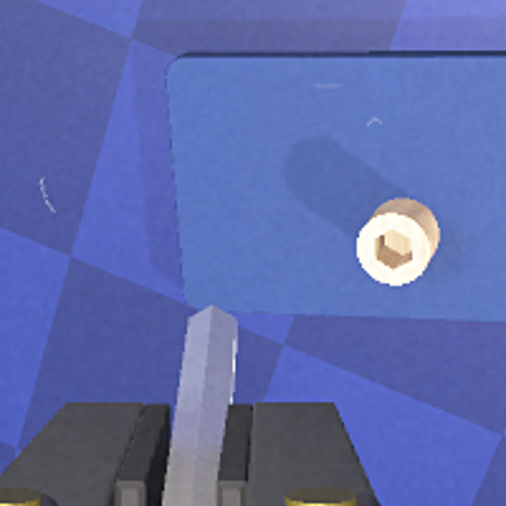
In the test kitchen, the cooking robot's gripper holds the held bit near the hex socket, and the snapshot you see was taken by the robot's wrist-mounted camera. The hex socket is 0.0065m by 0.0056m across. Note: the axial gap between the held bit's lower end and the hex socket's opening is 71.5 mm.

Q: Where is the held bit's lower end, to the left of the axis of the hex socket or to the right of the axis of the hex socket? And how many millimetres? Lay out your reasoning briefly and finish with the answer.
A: Tip at (212, 329), hex socket at (393, 249)
Gap along the axis ≈ 71.5 mm
Pushed straight in, it lands at (352, 159)
Its miss has a component of 43.3 px to the left
Scale that way ≈ 6.62 px/mm
Offset = 43.3 / 6.62 = 6.5 mm
Final answer: left, 6.5 mm
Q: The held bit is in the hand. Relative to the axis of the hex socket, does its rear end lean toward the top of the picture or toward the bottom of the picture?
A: up
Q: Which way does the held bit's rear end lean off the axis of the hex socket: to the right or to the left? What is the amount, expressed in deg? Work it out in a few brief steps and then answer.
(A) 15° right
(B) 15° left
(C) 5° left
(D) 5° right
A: Tip at (212, 329)
30 mm back along its center line: (202, 433)
If it were straight, that would be at (122, 439)
The difference has a component of 77.0 px to the right
At about 10.08 px/mm, that's 77.0 / 10.08 = 7.6 mm
Its rear end leans asin(7.6 / 30) = 15° that way, so its tip points to the left
Final answer: A
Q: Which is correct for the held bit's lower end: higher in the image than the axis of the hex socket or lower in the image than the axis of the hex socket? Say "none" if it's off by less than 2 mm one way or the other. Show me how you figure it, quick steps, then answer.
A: Tip at (212, 329), hex socket at (393, 249)
Gap along the axis ≈ 71.5 mm
Pushed straight in, it lands at (352, 159)
Its miss has a component of 86.2 px toward the top of the picture
Scale that way ≈ 6.51 px/mm
Offset = 86.2 / 6.51 = 13.2 mm
Final answer: higher
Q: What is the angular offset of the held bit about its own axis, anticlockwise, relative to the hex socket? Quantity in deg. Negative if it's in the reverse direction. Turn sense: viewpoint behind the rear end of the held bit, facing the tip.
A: -3
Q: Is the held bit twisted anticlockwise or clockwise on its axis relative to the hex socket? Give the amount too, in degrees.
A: clockwise, 3°
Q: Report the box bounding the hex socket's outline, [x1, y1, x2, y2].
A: [374, 229, 411, 269]
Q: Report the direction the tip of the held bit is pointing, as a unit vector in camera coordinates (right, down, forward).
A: [0.00, -0.39, 0.92]
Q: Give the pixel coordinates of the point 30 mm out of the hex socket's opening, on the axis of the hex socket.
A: (349, 318)
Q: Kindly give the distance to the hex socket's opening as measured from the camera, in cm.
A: 25.9 cm
